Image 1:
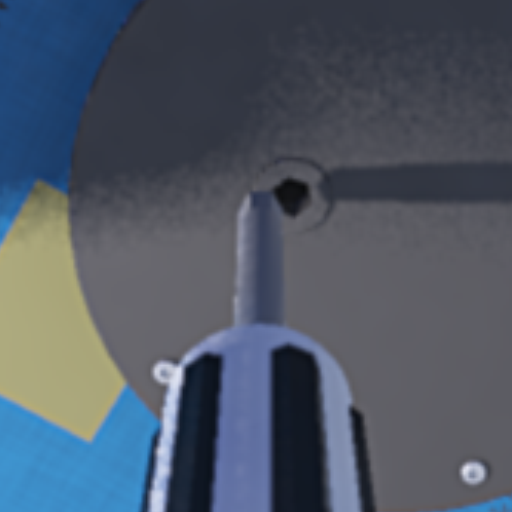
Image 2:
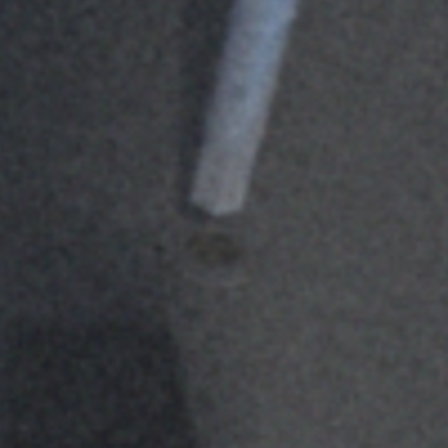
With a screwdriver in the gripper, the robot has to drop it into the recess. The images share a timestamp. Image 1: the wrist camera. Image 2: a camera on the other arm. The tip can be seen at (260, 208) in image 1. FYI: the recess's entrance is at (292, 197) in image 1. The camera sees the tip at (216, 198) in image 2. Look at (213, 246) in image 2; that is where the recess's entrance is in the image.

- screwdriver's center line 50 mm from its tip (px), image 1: (259, 321)
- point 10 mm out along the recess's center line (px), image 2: (229, 184)
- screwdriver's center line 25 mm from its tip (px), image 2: (257, 31)
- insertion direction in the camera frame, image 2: [-0.09, 0.80, 0.60]
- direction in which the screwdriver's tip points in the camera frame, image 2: [-0.09, 0.79, 0.60]
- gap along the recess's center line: 11.8 mm
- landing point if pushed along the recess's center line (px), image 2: (197, 273)
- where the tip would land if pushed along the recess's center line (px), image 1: (260, 188)
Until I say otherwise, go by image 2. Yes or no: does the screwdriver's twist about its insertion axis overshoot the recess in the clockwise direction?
No
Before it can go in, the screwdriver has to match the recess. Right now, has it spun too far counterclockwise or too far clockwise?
counterclockwise
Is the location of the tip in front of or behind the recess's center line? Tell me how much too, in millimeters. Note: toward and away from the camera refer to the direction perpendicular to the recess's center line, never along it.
in front, 5.5 mm
